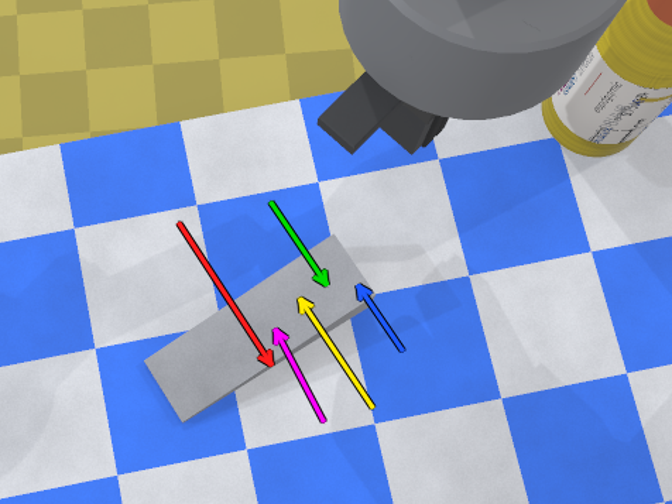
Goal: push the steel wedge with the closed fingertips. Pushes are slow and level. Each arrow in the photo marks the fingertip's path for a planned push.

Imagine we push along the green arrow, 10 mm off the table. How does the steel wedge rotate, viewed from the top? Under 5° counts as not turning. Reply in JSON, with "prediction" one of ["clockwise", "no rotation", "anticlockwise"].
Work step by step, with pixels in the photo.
The push goes from [271, 203] to [326, 283].
In the photo, it goes mostly down.
The center of mass is at [281, 315].
The push's line passes right of the center of mass.
Pushing down, right of the center of mass, turns it clockwise.
Answer: {"prediction": "clockwise"}
